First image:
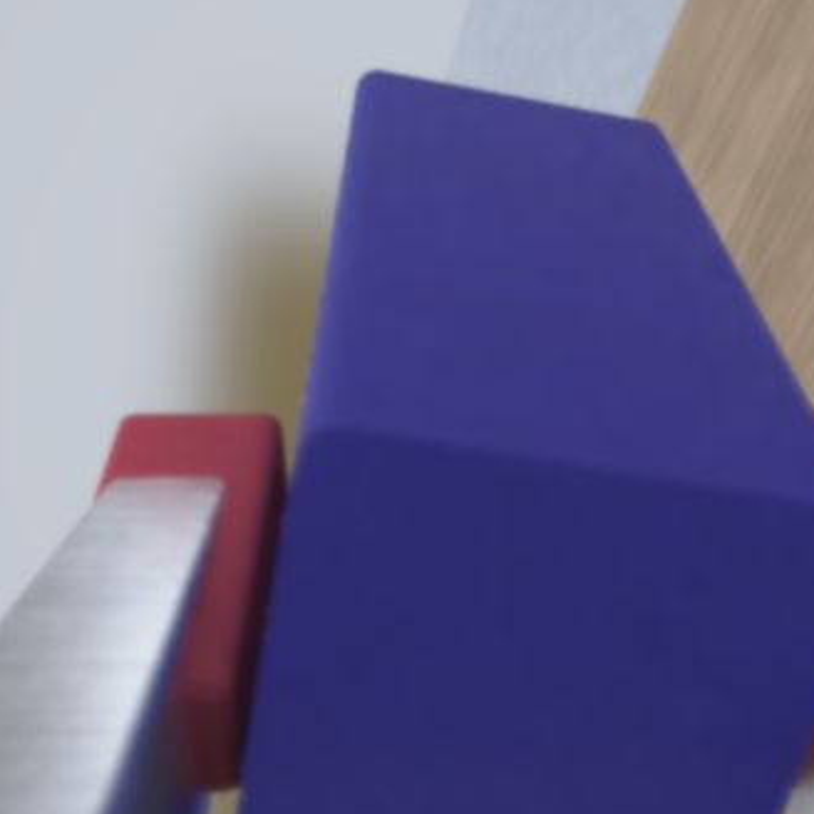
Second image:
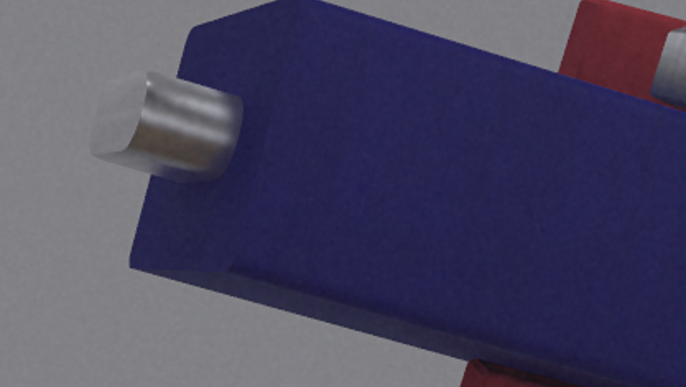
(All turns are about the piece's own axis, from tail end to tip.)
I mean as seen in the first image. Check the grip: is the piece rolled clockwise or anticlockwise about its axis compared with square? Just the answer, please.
Clockwise
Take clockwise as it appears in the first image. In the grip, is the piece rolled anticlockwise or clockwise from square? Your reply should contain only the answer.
Clockwise
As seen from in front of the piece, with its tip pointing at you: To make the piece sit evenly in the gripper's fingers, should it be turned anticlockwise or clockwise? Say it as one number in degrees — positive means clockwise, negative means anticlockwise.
12.0
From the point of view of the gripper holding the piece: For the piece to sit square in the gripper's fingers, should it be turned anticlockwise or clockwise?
Anticlockwise
